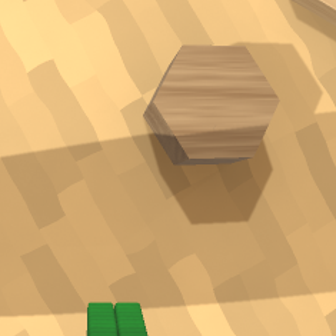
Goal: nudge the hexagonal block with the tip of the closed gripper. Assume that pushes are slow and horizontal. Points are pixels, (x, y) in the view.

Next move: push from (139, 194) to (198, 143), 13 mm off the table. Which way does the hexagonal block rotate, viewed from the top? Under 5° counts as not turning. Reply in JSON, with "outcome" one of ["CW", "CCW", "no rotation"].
{"outcome": "CCW"}
